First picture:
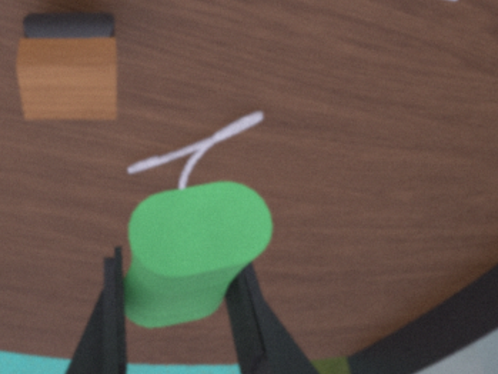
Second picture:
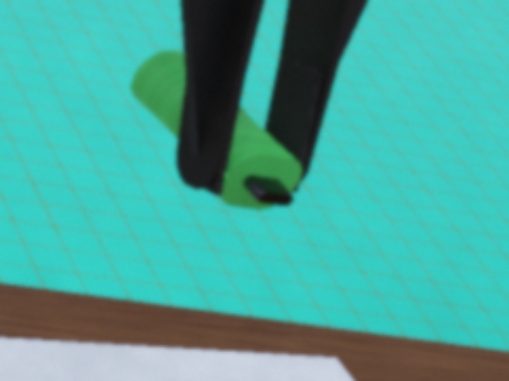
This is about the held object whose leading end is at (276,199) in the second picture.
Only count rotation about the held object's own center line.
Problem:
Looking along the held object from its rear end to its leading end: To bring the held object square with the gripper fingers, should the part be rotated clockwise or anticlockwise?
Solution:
Clockwise

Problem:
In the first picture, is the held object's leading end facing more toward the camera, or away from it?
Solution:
Away
